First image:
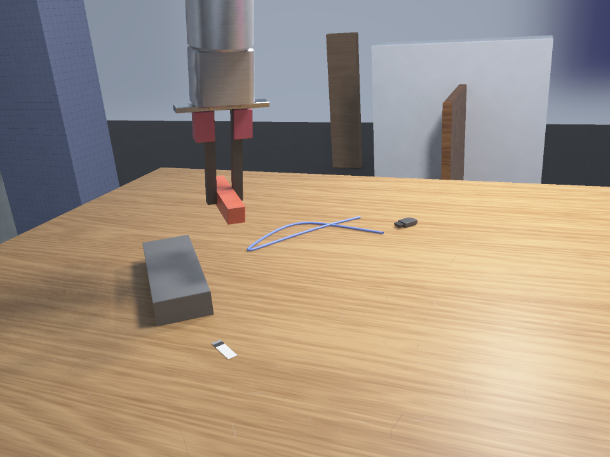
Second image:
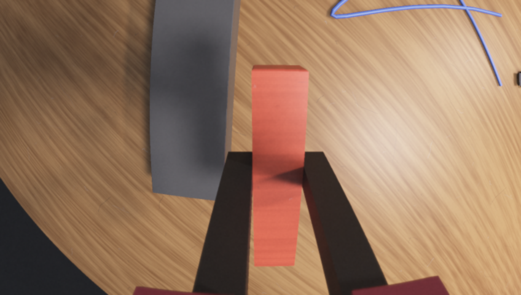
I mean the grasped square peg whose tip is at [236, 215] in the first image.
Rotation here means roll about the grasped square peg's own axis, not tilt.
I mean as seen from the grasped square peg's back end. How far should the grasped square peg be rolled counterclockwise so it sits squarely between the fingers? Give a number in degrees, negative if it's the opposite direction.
0
